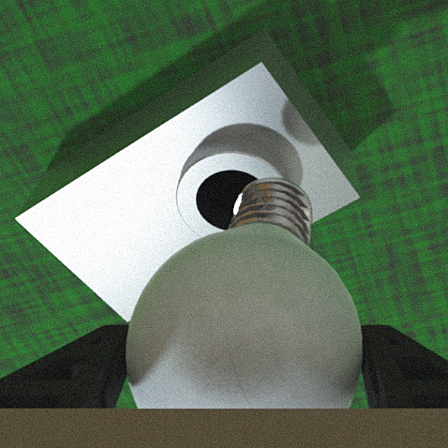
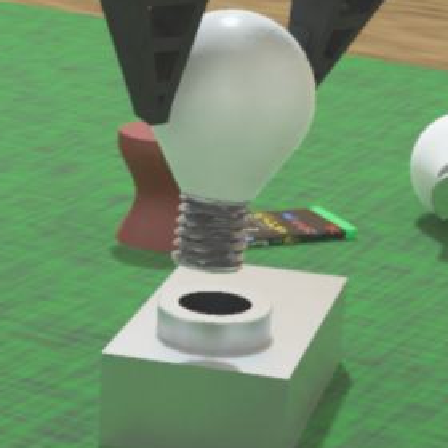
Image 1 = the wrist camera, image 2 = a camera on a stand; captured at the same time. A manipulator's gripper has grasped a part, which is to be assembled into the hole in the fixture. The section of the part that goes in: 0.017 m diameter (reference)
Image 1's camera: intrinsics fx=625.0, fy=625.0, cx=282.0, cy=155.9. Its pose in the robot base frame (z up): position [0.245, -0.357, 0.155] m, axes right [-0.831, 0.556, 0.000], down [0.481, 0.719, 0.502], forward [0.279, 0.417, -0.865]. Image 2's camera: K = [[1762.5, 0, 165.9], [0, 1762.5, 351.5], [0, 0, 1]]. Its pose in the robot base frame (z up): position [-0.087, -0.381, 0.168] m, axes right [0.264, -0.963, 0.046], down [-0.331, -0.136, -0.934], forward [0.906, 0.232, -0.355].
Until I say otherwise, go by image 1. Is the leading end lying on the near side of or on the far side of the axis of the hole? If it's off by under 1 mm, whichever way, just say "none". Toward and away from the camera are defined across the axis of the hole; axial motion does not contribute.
Near side

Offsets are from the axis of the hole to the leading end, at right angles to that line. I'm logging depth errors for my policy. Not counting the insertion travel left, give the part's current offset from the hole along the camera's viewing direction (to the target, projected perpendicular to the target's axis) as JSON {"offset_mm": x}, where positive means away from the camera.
{"offset_mm": -8.3}

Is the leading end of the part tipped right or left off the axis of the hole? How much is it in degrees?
6.4° right

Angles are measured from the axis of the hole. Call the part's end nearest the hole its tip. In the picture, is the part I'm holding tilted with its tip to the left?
No

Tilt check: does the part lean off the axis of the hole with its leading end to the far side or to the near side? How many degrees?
0.9° to the near side

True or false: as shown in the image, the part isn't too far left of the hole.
True

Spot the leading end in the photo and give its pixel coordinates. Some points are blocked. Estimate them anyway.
(274, 208)

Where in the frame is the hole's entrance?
(232, 201)

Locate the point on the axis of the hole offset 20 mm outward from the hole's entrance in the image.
(226, 254)

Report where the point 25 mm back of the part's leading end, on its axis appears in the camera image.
(258, 286)

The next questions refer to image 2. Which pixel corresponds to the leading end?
(207, 264)

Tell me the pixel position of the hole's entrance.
(215, 303)

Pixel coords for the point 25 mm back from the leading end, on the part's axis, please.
(221, 157)

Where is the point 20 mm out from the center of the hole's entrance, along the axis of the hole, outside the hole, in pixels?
(219, 222)

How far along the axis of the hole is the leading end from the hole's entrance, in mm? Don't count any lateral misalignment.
13.5 mm

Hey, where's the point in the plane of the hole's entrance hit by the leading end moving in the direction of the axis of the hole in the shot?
(203, 320)

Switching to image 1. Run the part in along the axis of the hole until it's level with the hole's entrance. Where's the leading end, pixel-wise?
(275, 175)

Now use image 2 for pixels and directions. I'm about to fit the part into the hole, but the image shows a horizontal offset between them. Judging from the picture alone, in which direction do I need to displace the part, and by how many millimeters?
Right, 2.4 mm.

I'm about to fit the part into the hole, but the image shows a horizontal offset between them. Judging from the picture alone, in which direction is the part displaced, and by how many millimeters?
Left, 2.4 mm.
